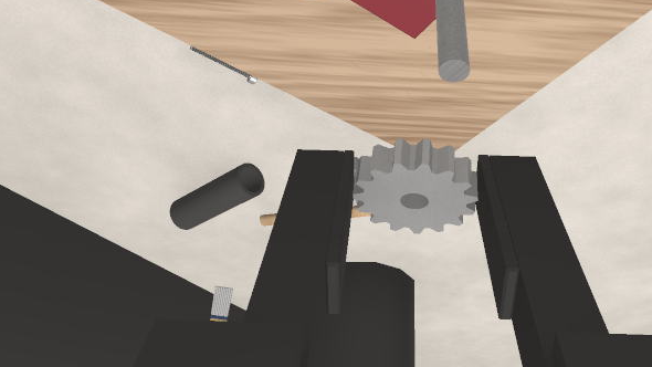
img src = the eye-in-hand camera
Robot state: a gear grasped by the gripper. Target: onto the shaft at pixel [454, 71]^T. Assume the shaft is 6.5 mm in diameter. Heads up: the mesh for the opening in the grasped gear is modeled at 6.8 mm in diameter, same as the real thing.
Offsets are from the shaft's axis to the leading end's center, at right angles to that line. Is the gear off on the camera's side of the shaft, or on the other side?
the other side

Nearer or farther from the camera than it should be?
farther

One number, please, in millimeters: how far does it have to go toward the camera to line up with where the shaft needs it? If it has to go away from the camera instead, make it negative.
+33.2 mm

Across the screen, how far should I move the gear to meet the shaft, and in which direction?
9.3 mm to the right

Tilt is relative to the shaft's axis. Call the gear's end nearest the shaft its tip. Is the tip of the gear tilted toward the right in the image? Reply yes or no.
yes
